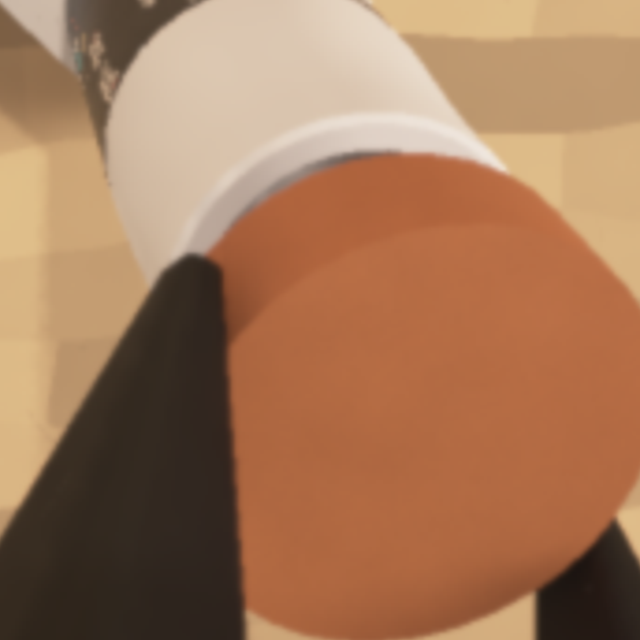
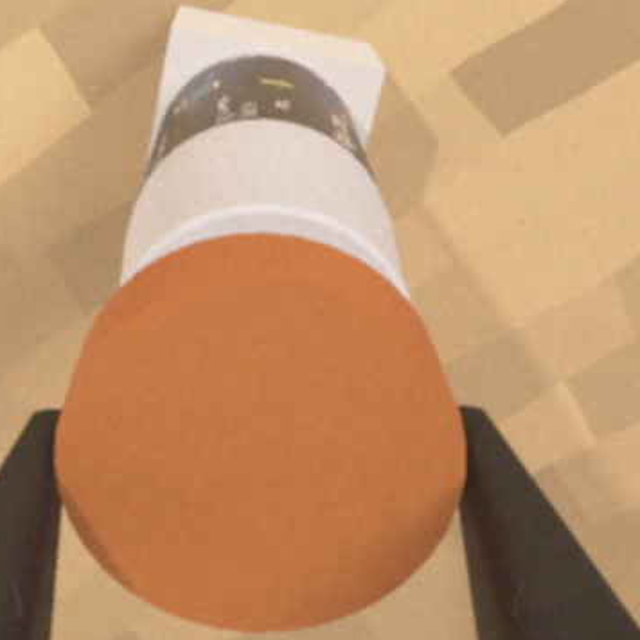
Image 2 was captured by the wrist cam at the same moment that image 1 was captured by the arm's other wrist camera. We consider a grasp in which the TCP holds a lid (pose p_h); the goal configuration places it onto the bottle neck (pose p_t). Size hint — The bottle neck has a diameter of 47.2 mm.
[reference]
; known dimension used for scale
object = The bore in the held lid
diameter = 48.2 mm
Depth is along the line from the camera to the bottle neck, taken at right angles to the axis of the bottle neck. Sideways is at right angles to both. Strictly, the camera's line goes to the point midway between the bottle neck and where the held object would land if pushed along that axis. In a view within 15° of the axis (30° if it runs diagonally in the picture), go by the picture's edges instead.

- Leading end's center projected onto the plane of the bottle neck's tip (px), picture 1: [347, 297]
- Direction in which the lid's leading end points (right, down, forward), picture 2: [0.05, -0.36, 0.93]
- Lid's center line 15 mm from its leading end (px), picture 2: [258, 462]
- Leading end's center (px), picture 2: [256, 403]
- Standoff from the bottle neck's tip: 14 mm
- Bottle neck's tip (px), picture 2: [262, 354]
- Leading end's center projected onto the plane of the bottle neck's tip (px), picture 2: [256, 358]
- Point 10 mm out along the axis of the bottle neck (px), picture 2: [262, 385]
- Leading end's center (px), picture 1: [381, 360]
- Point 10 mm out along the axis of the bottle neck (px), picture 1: [381, 339]
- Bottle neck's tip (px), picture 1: [356, 295]
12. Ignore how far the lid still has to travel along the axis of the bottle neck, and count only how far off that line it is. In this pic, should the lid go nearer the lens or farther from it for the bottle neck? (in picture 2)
Nearer
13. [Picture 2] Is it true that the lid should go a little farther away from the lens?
No
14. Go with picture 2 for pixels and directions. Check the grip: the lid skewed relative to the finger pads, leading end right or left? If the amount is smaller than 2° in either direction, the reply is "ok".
ok
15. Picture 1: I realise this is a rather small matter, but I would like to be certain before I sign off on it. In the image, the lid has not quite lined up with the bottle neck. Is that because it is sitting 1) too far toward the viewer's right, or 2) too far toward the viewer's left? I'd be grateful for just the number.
2
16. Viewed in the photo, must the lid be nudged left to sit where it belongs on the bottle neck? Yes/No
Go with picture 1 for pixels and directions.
No
